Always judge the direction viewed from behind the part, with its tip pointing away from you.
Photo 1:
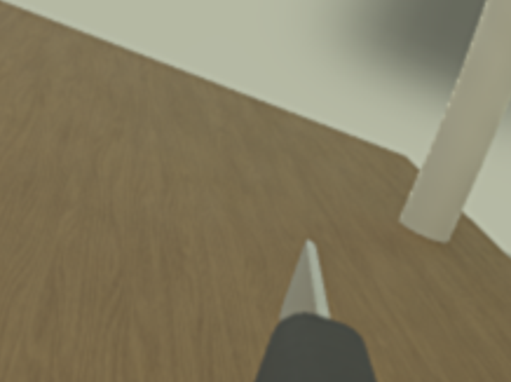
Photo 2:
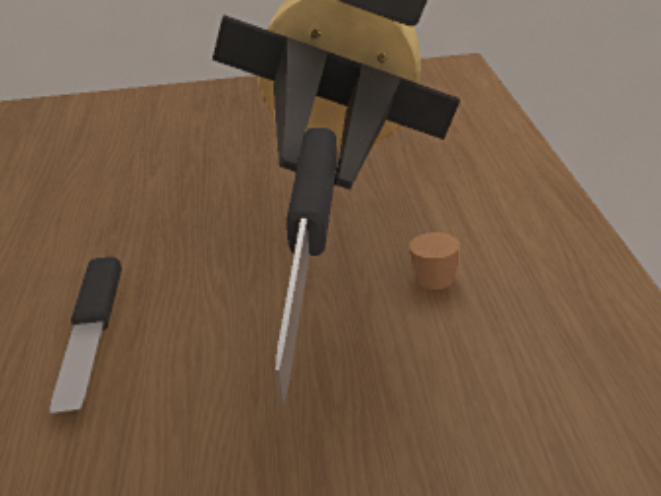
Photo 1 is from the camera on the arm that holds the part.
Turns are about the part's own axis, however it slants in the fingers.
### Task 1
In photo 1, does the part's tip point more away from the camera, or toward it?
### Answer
away
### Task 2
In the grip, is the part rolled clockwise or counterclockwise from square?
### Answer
clockwise
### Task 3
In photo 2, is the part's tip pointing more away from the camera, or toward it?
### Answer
toward
